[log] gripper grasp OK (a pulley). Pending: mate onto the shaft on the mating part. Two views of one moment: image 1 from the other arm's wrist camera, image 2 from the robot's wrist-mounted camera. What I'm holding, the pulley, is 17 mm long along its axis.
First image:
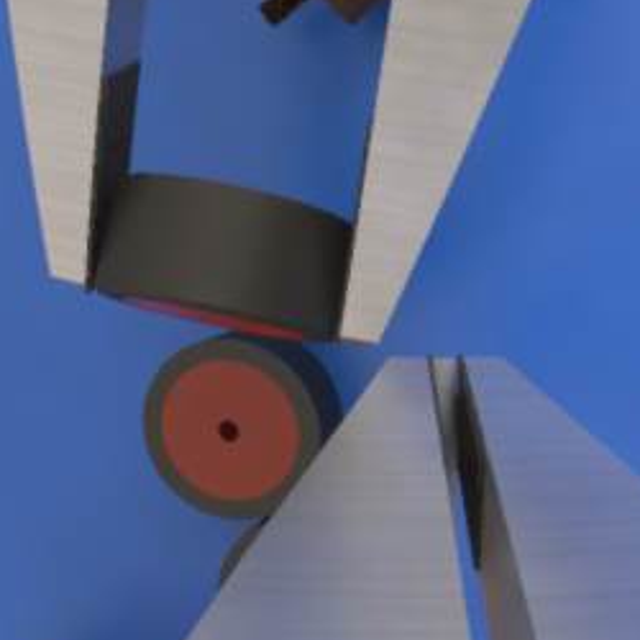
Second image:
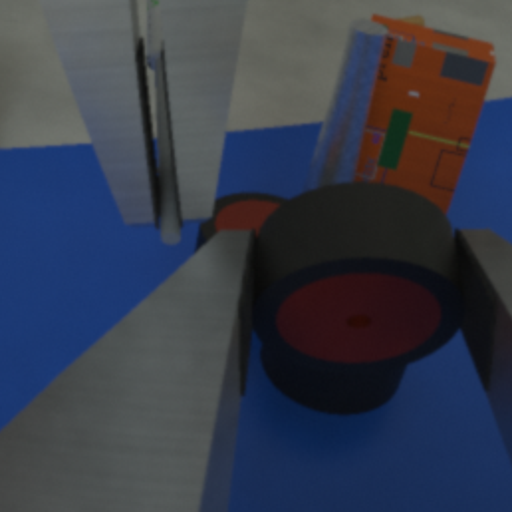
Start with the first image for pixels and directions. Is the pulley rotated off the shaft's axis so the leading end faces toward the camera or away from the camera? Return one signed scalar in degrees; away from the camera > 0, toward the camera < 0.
3

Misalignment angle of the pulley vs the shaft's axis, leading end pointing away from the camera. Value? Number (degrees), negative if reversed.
3

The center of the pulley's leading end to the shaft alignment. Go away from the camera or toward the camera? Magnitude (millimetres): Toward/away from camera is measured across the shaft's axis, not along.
Toward, 2.3 mm

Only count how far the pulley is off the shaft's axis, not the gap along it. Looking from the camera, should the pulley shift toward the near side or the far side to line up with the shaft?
Near side

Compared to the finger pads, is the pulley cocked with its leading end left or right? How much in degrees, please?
0 degrees

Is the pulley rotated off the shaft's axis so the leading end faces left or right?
Left

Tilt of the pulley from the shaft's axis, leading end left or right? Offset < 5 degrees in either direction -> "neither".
Left
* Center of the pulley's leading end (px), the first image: (213, 319)
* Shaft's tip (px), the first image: (443, 359)
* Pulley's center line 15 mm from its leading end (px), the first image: (233, 222)
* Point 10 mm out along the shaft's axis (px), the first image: (442, 291)
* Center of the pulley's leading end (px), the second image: (354, 245)
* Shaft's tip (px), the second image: (171, 238)
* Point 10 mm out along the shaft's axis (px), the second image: (174, 282)
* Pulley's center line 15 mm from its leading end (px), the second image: (358, 311)
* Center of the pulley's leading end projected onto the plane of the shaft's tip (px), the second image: (349, 223)
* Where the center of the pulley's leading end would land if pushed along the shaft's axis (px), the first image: (212, 355)
